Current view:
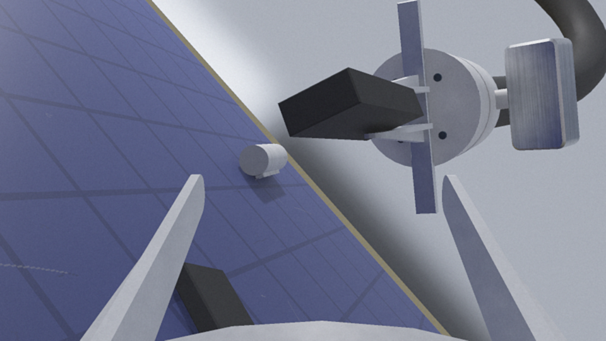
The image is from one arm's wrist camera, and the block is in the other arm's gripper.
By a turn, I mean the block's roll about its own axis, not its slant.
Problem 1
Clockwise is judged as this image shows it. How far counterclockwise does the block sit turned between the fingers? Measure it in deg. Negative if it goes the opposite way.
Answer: 18

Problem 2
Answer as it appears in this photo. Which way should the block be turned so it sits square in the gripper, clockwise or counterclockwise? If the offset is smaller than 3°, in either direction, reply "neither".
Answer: Clockwise

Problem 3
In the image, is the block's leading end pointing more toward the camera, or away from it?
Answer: Toward
